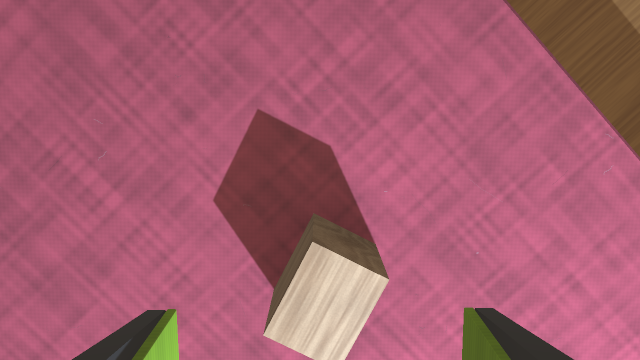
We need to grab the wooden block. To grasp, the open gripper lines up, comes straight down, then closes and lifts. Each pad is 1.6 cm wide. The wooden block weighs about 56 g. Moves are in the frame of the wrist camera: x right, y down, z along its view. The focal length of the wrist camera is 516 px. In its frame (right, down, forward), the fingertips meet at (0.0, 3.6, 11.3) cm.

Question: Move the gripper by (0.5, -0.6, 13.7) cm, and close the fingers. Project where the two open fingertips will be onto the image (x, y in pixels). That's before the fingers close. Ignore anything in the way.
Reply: (266, 241) and (394, 240)

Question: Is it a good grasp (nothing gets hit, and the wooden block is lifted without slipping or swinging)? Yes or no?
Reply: Yes
